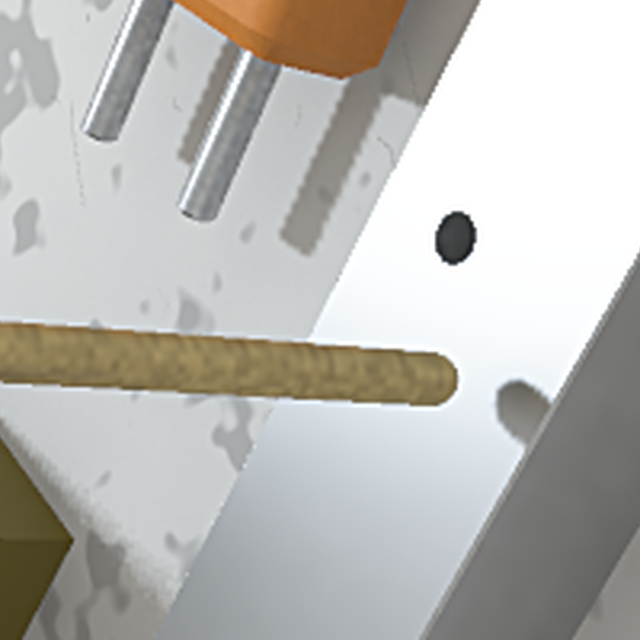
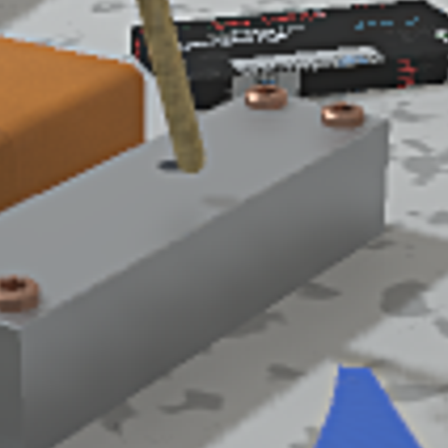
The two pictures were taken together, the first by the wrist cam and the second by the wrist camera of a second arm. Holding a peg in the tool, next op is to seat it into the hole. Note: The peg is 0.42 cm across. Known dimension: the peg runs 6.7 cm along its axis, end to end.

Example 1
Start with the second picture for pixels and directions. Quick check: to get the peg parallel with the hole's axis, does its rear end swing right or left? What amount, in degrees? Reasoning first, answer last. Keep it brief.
Tip at (194,172)
20 mm back along its center line: (161,37)
If it were straight, that would be at (196,33)
The difference has a component of 34.5 px left
At about 7.42 px/mm, that's 34.5 / 7.42 = 4.6 mm
Its rear end leans asin(4.6 / 20) = 13° that way, so its tip points right
Final answer: right, 13 degrees
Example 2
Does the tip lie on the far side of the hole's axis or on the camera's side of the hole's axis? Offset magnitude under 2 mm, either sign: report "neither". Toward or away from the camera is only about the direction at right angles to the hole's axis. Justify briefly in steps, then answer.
The second picture: tip at (194,172), hole at (173,165)
The first picture: tip at (453,380), hole at (455,237)
Let g be the gap along the axis, d the offset away from the second picture's camera, and s the offset to the right in the second picture
s ≈ 3.1 mm
In the second picture it looks -0.9 mm out along the axis: 0.93 g + 0.36 d = -0.9
In the first picture it looks 10.8 mm across the axis (down is positive): -0.98 d - 0.2 s = 10.8
Solving: g = 3.5 mm, d = -11.7 mm
Final answer: camera's side
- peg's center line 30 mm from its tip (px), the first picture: (101,358)
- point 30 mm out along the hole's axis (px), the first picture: (174,187)
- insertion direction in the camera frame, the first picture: [0.75, 0.13, 0.64]
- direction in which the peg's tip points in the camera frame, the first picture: [0.89, 0.10, 0.45]
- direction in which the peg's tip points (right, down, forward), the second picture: [0.23, 0.85, 0.47]
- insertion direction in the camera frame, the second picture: [-0.01, 0.88, 0.47]
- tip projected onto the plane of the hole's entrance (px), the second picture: (194,196)
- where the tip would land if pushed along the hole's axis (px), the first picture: (482,383)
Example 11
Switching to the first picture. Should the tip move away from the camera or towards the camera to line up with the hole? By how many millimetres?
away, 4.8 mm
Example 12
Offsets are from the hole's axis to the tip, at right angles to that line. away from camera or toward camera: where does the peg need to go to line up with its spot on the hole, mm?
away from camera, 4.8 mm
